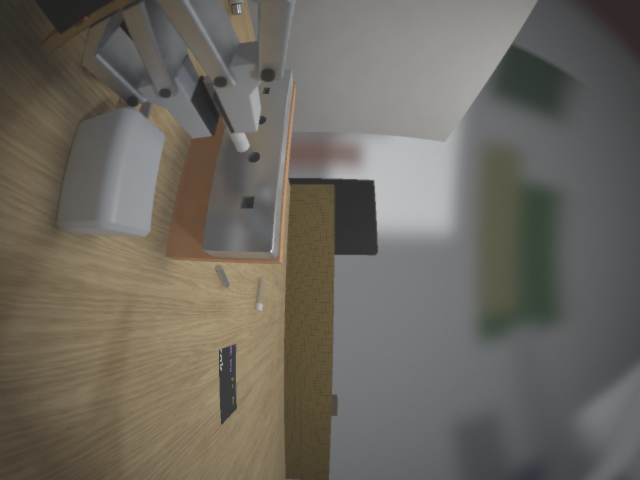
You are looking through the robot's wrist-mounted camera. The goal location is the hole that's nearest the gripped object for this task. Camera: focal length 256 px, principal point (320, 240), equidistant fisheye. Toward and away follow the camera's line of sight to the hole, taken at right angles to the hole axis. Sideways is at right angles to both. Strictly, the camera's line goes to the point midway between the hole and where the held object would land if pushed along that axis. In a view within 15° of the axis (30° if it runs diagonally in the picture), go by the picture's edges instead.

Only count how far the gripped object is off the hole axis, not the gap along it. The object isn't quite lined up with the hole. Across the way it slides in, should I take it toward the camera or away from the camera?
away

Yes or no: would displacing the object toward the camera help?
No

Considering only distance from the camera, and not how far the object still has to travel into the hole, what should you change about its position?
Move it farther from the camera

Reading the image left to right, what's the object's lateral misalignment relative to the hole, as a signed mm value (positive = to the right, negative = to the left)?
-3.4 mm

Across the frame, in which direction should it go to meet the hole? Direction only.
right
